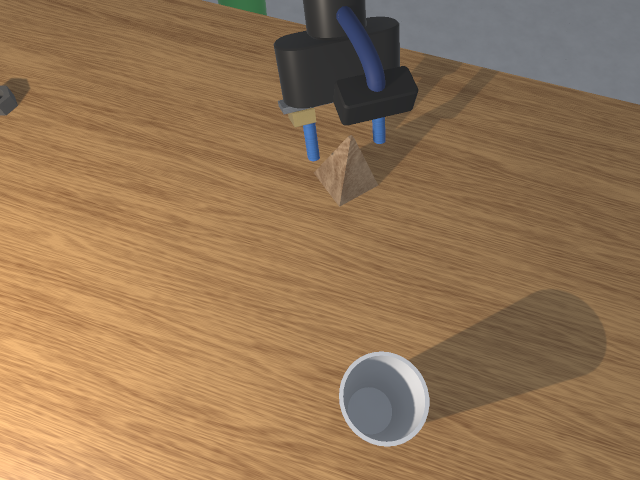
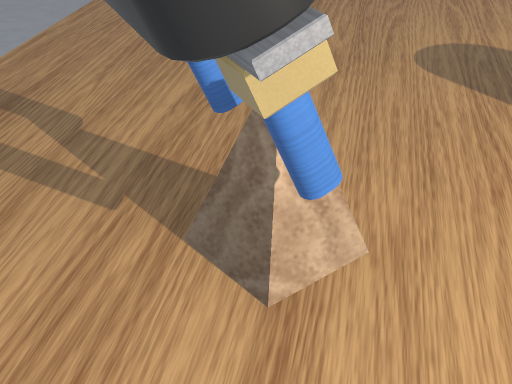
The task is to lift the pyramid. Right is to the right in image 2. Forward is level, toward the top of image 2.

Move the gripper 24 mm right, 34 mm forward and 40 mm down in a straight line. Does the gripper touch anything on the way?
Yes.
